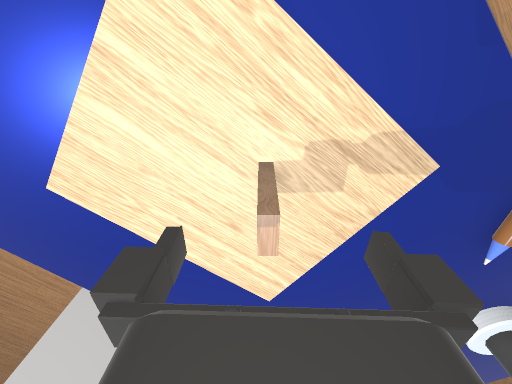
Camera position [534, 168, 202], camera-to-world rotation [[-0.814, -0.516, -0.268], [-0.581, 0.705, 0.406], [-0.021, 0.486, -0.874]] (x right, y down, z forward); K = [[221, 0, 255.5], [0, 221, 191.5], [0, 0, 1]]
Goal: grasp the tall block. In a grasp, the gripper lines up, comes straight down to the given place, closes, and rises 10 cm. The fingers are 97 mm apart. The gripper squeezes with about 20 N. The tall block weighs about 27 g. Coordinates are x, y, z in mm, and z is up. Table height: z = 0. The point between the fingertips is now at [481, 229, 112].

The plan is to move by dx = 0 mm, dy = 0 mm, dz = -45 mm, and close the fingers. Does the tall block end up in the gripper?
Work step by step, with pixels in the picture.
Open fingertips: [204, 197] and [341, 200]
Their height above the table: 67 mm
Way in: clear.
The fingers overlap it by 22 mm from their tips.
Width at the pads: 14 mm
Once gripped, the pads press on it head-on.
Weight: about 27 g
Center of mass: [266, 201], 14 mm horizontally from the middle of where it's gripped
The pads can hold that.
Answer: Yes
